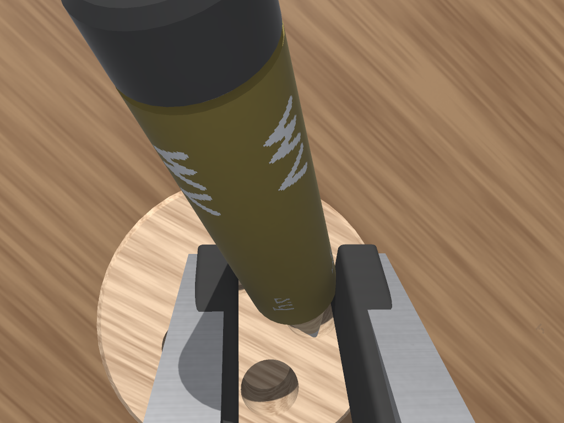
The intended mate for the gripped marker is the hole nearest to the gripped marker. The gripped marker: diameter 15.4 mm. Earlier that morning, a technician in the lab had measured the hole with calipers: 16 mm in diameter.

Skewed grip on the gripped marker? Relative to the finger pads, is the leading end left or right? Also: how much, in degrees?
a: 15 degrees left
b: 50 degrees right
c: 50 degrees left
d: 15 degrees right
d
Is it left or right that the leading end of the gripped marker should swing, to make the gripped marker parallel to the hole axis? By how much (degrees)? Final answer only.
14 degrees left
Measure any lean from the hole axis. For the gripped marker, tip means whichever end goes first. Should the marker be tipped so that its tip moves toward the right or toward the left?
Its tip should move toward the left.
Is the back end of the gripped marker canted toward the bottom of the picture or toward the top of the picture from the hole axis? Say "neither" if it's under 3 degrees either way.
up
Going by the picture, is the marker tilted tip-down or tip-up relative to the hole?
tip-down
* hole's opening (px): (312, 310)
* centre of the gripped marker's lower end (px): (314, 334)
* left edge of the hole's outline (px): (283, 310)
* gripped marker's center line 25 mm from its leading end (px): (297, 294)
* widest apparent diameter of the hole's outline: 58 px
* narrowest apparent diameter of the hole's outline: 56 px
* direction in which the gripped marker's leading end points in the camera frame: [0.17, 0.49, 0.85]
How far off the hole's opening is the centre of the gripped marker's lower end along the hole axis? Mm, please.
Hard to tell when looking along the axis: about 15 to 31 mm. A side view would help.
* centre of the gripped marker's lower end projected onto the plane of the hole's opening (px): (299, 310)
